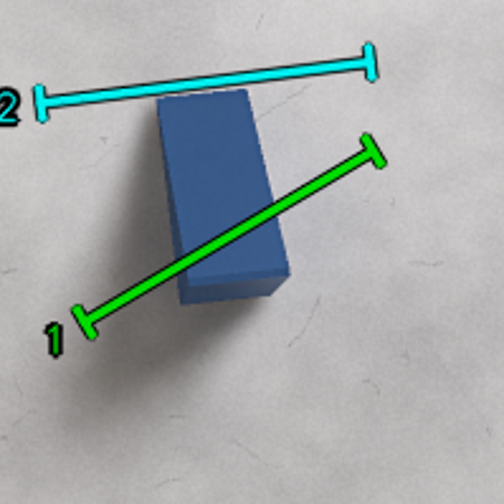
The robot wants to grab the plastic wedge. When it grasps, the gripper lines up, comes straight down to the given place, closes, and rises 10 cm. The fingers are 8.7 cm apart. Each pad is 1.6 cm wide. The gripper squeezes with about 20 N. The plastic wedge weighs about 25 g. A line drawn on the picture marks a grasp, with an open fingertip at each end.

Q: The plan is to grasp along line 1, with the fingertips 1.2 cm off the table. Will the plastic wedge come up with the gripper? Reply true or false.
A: true
